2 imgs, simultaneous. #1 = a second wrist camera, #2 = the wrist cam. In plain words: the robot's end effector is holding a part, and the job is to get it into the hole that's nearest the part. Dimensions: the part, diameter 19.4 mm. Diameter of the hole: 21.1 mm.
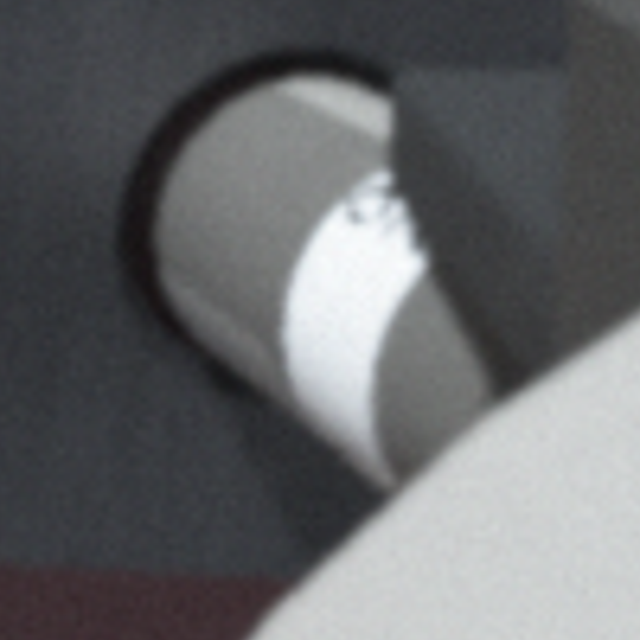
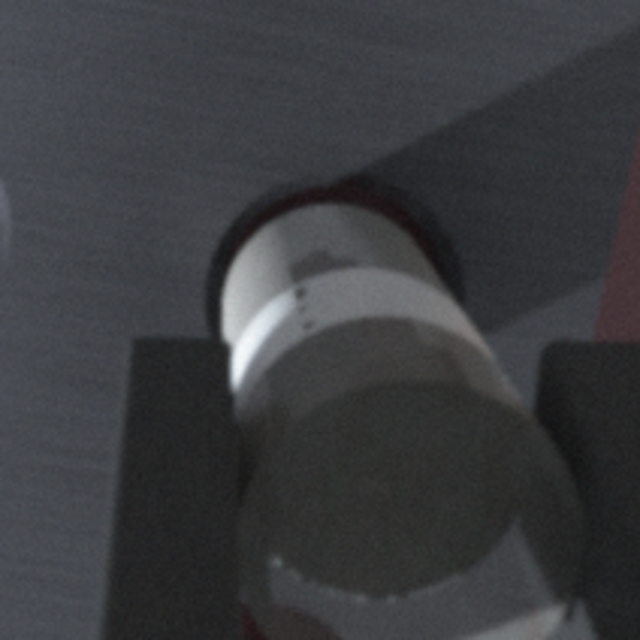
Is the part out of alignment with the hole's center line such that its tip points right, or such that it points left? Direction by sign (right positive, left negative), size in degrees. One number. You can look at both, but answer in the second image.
0
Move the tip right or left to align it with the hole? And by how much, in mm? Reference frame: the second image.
0.7 mm right
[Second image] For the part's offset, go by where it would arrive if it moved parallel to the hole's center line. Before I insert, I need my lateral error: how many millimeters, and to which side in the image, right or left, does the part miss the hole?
0.7 mm, left
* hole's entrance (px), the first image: (290, 228)
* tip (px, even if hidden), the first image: (294, 223)
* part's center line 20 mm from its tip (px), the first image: (418, 301)
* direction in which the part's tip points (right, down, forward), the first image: [-0.23, -0.27, 0.94]
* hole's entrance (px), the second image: (334, 299)
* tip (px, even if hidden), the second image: (328, 305)
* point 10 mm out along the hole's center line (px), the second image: (345, 332)
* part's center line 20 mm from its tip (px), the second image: (353, 378)
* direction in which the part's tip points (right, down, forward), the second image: [0.00, -0.19, 0.98]
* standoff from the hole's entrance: 1.2 mm
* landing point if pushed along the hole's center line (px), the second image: (327, 302)
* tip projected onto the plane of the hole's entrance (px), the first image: (287, 219)
